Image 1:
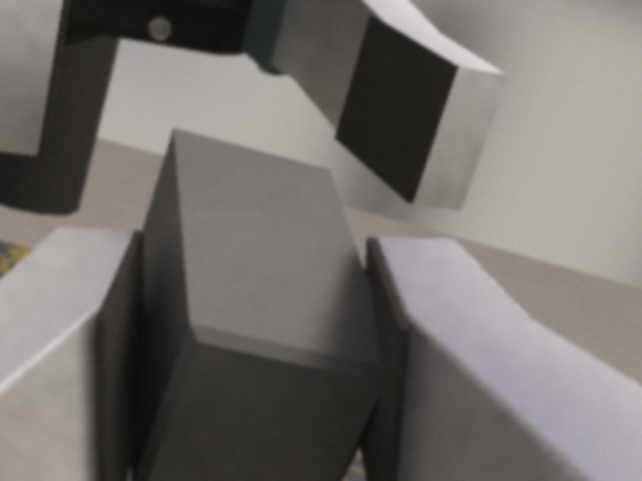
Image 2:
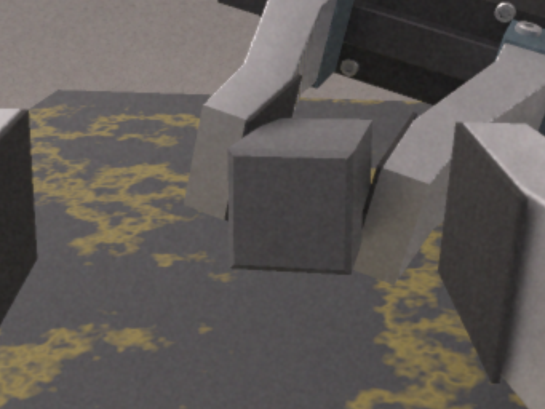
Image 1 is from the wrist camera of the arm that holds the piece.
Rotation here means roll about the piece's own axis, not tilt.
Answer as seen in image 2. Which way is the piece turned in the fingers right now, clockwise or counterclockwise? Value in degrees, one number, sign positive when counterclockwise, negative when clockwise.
17
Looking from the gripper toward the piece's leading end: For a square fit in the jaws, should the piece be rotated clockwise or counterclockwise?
counterclockwise
